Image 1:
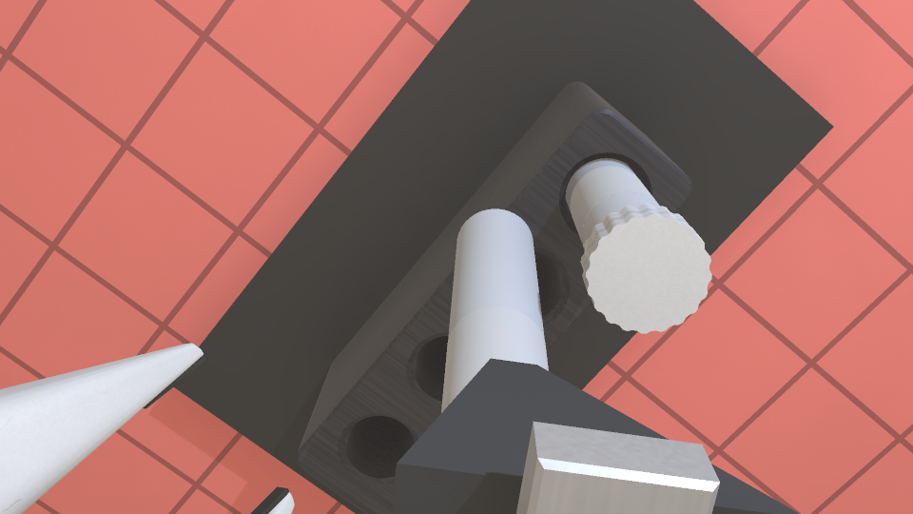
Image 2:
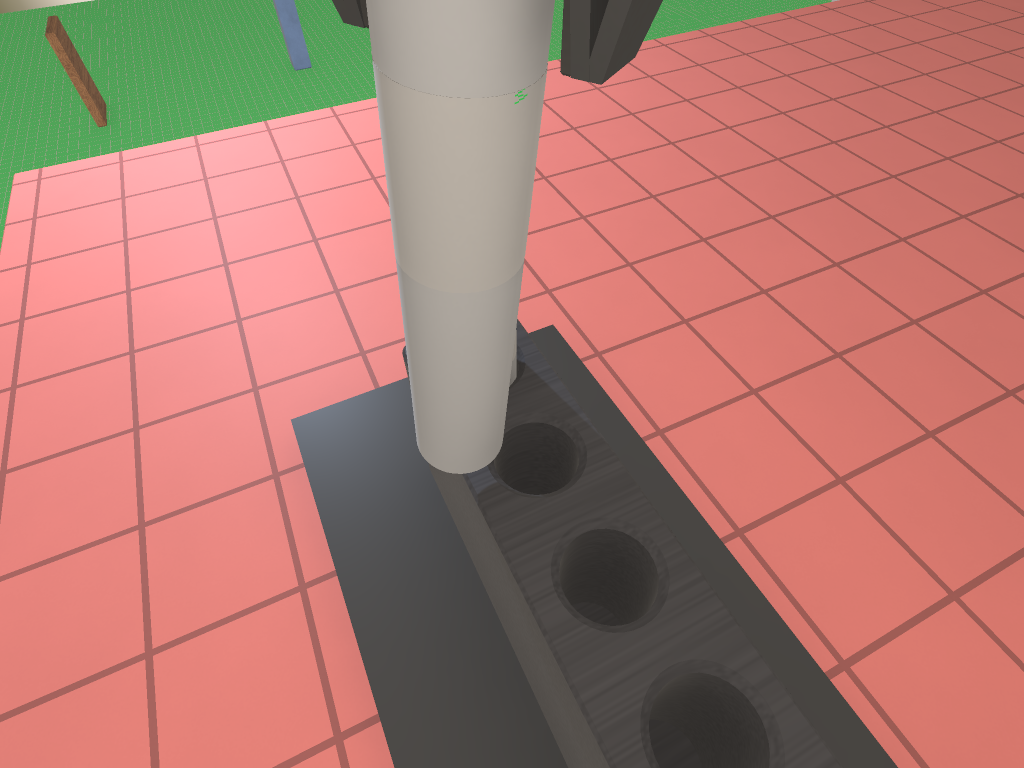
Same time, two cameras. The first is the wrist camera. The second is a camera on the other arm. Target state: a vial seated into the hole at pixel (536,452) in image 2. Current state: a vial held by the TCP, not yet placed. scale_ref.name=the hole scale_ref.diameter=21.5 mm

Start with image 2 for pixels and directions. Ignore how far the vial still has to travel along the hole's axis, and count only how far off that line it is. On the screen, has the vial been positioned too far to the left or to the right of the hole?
It has been positioned too far to the left.
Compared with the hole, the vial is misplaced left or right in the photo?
Left
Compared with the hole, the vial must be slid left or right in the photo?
Right
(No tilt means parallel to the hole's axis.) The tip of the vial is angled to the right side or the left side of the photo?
It is angled to the left side.
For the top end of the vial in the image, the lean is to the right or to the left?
right
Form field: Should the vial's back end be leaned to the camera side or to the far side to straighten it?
The back end should be leaned 3° to the far side.
